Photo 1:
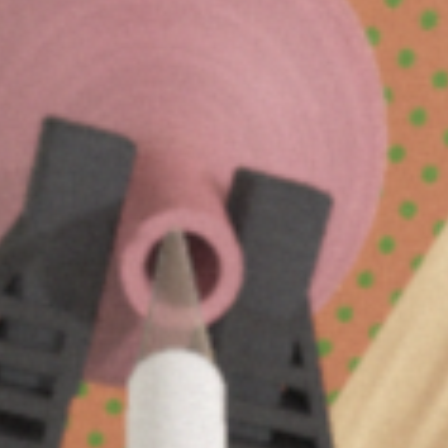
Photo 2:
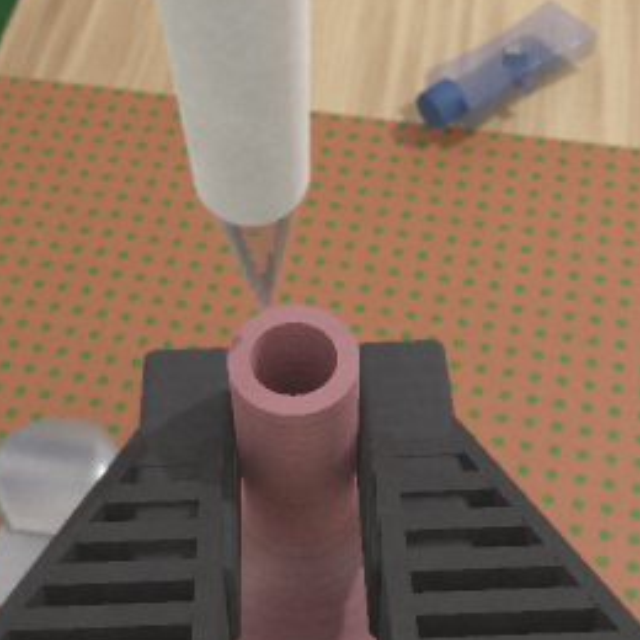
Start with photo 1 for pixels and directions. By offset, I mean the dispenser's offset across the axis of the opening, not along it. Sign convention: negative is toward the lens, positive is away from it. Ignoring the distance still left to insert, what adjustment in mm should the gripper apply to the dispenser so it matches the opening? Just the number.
4.0

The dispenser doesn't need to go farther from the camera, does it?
Yes, it does.

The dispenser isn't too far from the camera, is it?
No, it isn't.

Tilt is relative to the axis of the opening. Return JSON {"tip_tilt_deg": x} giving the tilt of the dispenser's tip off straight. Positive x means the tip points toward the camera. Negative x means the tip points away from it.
{"tip_tilt_deg": 14.1}

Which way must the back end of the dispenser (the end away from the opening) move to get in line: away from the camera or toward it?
Toward it

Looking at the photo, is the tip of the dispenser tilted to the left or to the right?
To the right.

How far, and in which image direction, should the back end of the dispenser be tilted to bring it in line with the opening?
8.8° to the right
